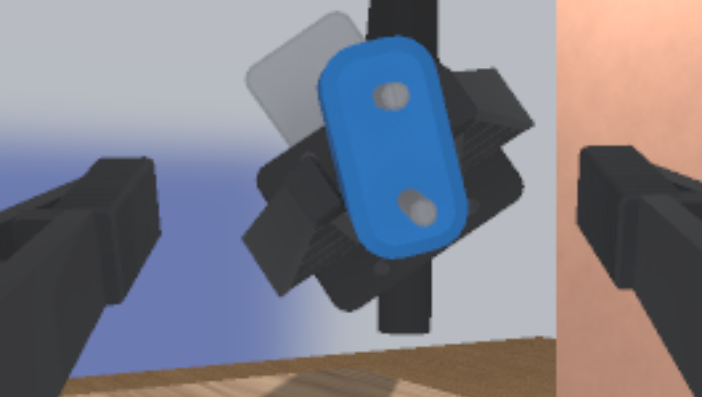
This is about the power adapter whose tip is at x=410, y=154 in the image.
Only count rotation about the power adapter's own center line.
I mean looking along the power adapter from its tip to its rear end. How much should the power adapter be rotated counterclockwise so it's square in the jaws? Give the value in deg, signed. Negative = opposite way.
20

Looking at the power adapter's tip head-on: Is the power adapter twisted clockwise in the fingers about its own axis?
Yes

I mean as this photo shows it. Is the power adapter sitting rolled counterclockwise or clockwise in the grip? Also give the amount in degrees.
20 deg clockwise
